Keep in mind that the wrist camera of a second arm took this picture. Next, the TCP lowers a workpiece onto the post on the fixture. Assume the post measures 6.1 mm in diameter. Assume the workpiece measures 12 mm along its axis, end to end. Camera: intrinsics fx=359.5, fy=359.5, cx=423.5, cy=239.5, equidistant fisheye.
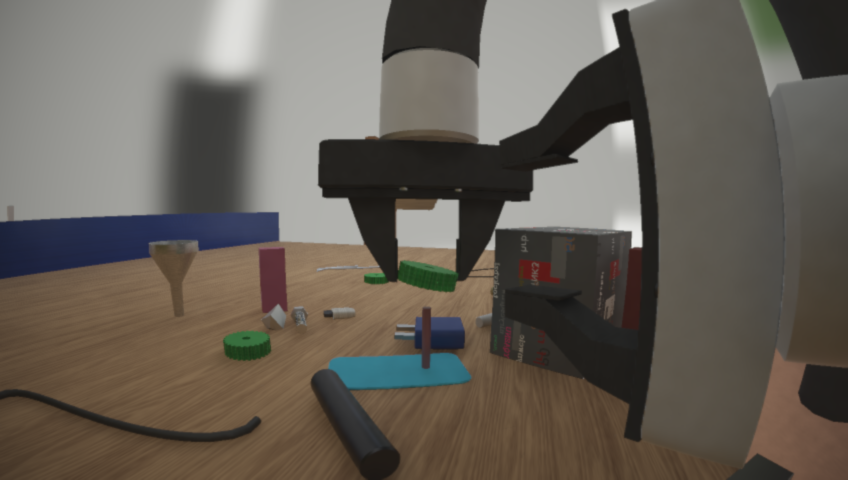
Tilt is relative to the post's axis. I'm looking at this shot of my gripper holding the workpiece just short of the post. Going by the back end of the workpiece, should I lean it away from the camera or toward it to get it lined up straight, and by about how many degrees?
Toward the camera, 2.3°

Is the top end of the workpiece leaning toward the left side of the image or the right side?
Right side

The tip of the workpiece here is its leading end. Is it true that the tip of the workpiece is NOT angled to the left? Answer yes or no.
no
